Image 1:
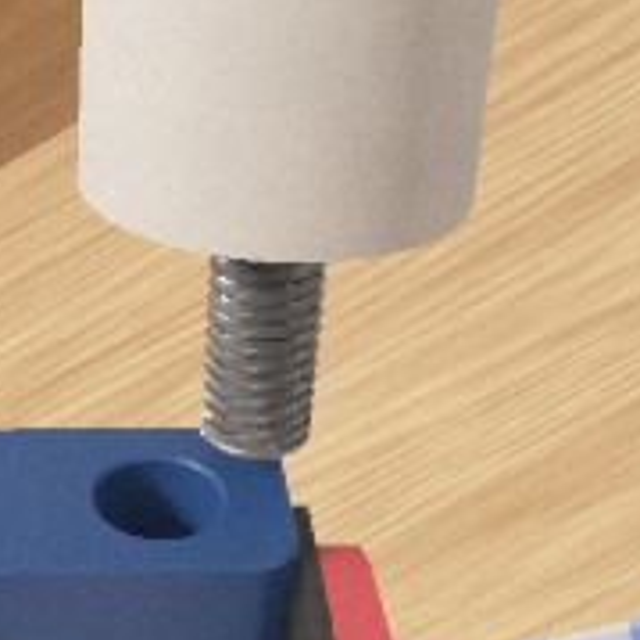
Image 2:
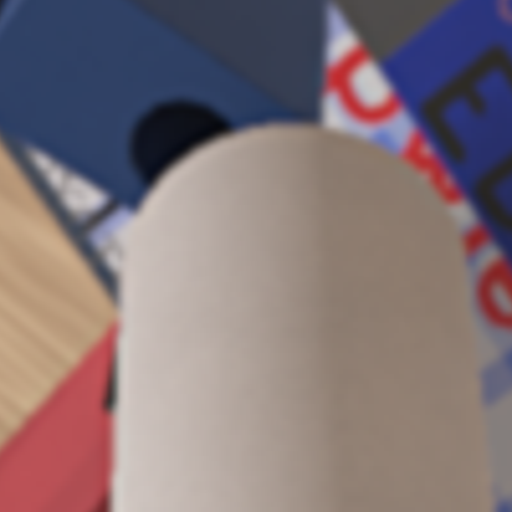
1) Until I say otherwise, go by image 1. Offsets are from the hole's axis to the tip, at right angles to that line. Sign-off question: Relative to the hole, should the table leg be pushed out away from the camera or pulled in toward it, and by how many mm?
In toward the camera, 7.1 mm
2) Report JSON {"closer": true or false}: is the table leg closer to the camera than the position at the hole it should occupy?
{"closer": false}
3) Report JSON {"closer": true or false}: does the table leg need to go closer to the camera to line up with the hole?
{"closer": true}
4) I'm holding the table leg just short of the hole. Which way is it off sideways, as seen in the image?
Right.
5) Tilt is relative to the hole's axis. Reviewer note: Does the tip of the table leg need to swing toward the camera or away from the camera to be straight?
The tip needs to swing 6° away from the camera.
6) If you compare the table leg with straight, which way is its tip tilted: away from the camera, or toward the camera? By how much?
Toward the camera, 6 degrees
